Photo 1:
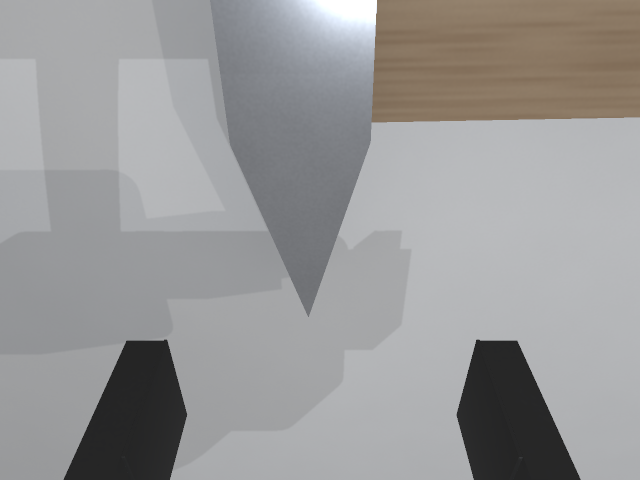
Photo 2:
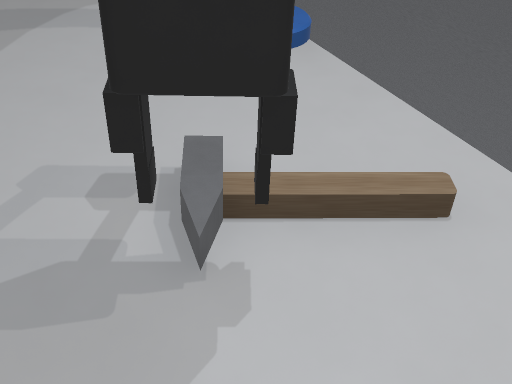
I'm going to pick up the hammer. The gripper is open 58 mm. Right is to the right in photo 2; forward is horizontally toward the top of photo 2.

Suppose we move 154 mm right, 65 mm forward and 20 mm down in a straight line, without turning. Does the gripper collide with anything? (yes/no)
no
